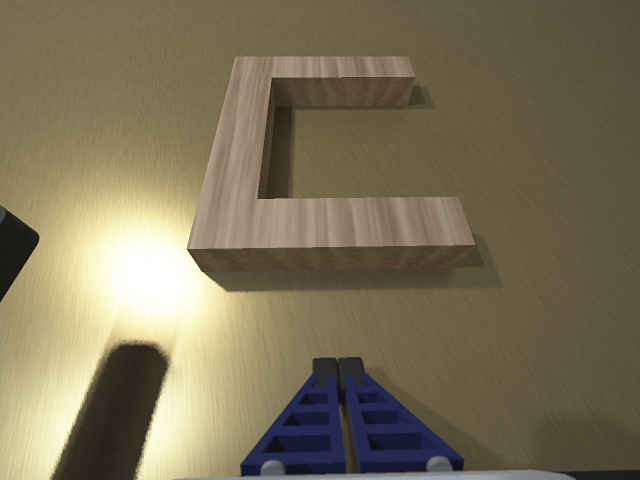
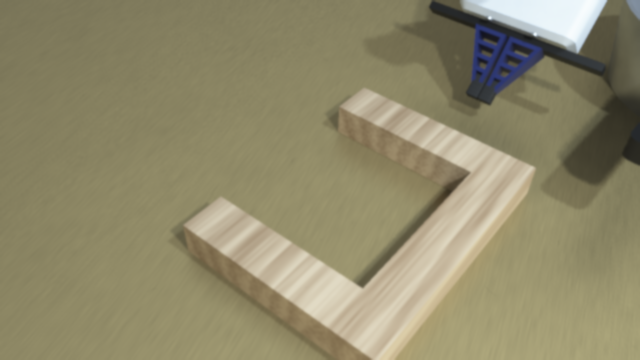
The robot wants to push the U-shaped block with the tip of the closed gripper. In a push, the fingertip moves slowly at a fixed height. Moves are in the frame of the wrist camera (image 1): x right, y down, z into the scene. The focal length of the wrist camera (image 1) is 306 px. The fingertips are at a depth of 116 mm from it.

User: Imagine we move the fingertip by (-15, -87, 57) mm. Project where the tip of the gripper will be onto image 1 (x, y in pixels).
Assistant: (304, 171)

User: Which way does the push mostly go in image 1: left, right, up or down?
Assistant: up

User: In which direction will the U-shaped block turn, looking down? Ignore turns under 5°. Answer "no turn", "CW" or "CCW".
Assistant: no turn
